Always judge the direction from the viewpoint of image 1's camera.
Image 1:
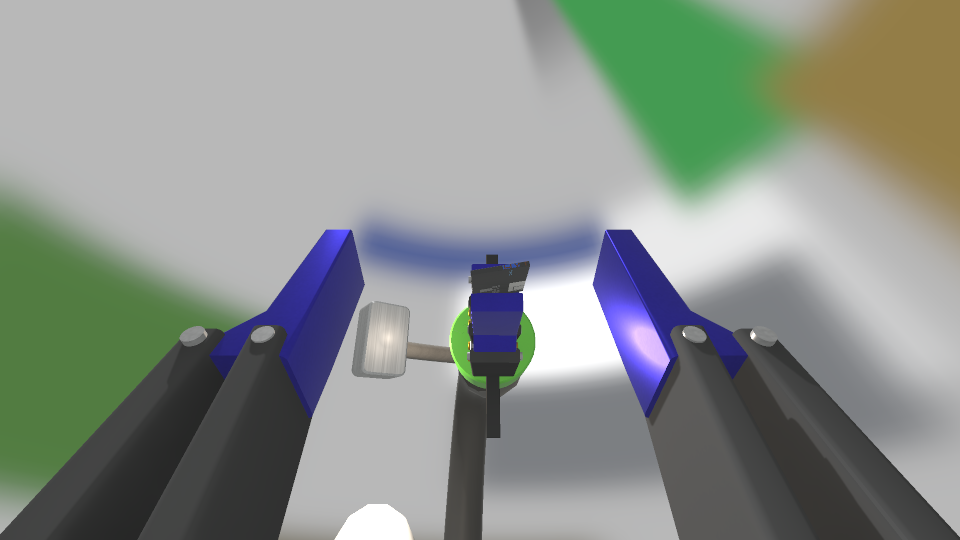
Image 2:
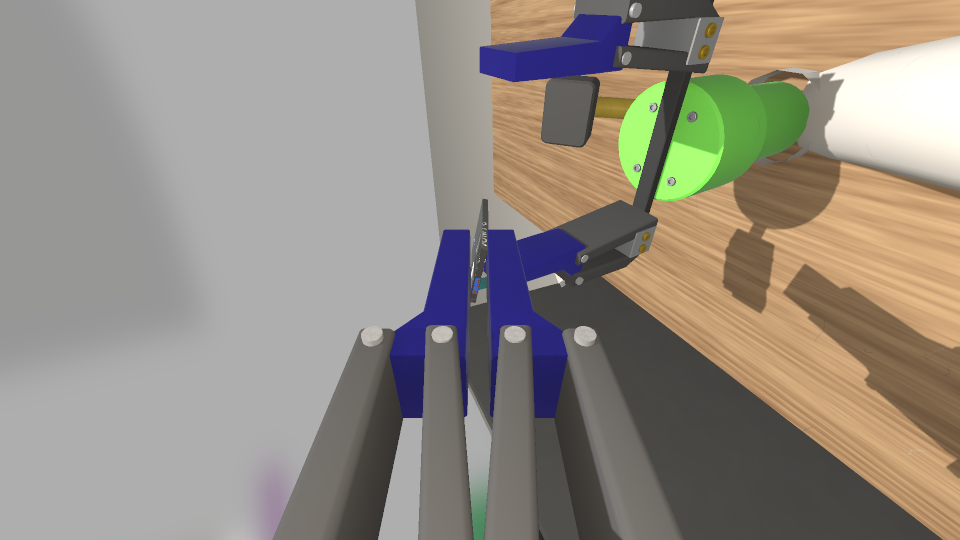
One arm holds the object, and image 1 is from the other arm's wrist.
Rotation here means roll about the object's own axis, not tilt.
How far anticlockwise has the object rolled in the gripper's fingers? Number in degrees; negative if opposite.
10.2
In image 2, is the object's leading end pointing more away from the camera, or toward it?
away
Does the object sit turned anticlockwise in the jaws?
yes
